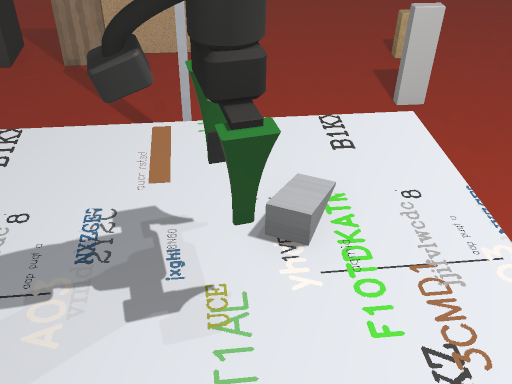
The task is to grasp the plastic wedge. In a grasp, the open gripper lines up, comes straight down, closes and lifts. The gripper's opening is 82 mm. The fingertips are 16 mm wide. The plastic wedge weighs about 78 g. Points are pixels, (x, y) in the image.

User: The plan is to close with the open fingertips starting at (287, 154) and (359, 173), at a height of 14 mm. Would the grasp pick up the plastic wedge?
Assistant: No.
